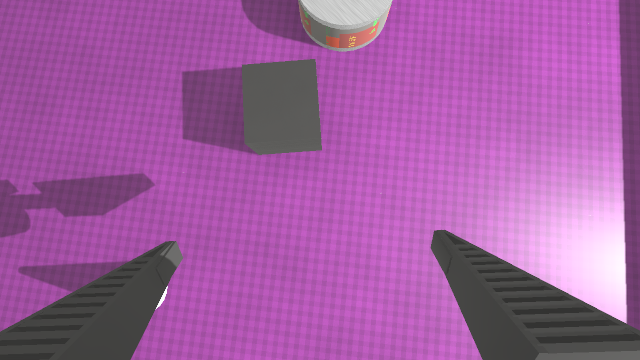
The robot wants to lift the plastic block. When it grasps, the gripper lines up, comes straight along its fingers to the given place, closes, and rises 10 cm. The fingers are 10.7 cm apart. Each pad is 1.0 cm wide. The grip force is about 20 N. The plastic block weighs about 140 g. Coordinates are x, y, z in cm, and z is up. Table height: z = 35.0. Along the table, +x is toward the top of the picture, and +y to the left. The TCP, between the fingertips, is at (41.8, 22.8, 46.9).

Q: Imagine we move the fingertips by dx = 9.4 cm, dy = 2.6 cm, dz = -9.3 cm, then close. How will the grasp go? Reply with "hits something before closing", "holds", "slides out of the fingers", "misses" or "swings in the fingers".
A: holds
